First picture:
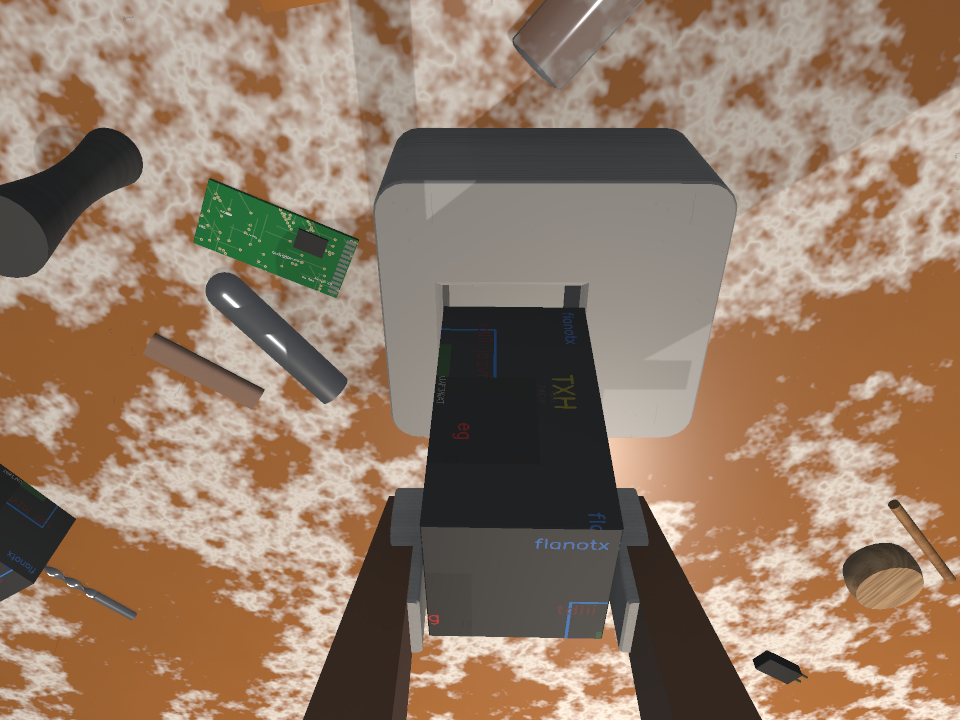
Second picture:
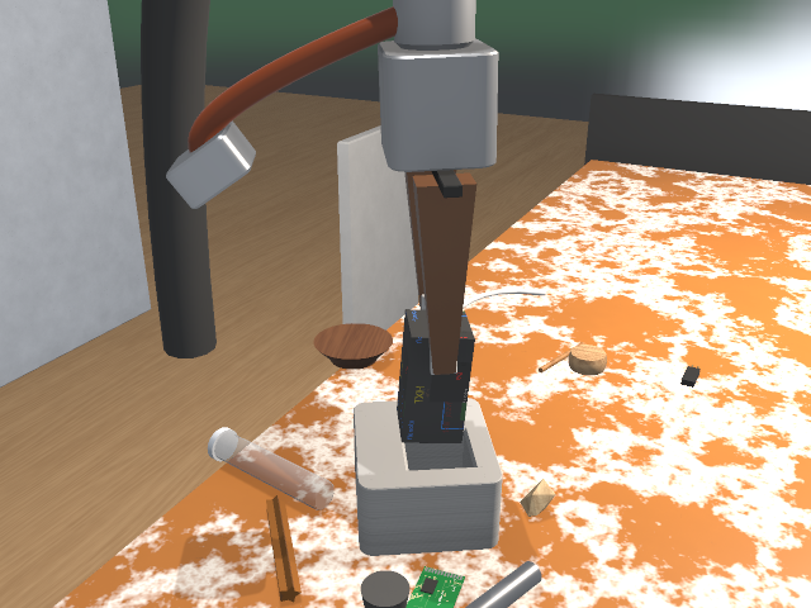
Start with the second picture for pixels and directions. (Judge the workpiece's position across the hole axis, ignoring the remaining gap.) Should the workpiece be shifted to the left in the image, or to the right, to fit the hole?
It should be shifted to the right.

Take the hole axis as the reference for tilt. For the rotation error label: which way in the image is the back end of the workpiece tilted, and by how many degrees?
Right, 4°

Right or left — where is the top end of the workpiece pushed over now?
It is pushed over to the right.

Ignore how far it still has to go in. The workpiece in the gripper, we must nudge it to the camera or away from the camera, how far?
Away from the camera, 0.9 mm.

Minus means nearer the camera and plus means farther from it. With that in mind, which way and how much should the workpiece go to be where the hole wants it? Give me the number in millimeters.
+0.9 mm
